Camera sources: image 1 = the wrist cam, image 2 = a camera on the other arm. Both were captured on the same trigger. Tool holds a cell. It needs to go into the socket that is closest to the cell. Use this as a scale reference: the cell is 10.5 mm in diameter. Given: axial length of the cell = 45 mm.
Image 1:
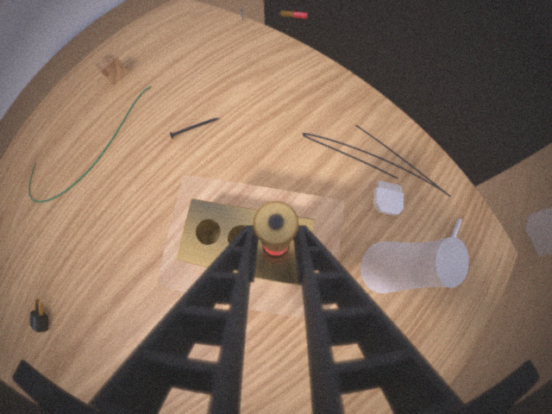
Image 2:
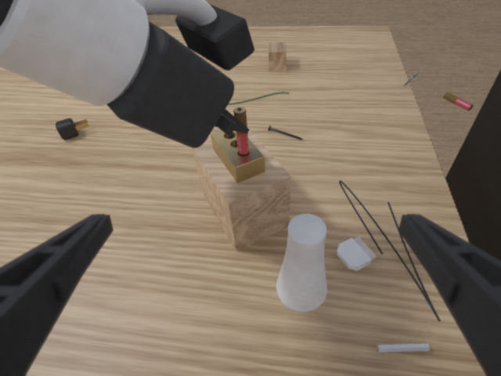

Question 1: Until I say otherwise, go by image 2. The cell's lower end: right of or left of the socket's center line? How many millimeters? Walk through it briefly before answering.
Tip at (243, 151), socket at (243, 152)
Gap along the axis ≈ 1.5 mm
Pushed straight in, it lands at (244, 152)
Its miss has a component of 0.5 px right
Scale that way ≈ 1.08 px/mm
Offset = 0.5 / 1.08 = 0.5 mm
Answer: 0.5 mm right

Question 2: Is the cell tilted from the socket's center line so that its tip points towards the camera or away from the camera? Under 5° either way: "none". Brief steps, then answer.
If it were straight, the cell would be seen about 50° from end-on
It's seen about 50° from end-on
Its upper end leans 50 - 50 = 0°
Answer: none

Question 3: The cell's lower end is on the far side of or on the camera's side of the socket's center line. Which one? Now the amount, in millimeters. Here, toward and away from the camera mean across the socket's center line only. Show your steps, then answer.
Tip at (243, 151), socket at (243, 152)
Gap along the axis ≈ 1.5 mm
Pushed straight in, it lands at (244, 152)
Its miss has a component of 0.2 px away from the camera
Scale that way ≈ 0.69 px/mm
Offset = 0.2 / 0.69 = 0.3 mm
Answer: 0.3 mm to the far side
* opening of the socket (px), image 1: (275, 244)
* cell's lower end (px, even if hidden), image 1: (276, 243)
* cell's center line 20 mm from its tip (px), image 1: (276, 236)
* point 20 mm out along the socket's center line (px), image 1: (275, 238)
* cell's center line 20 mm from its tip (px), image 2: (242, 133)
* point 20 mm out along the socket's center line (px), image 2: (241, 135)
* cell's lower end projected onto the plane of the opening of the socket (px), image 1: (276, 243)
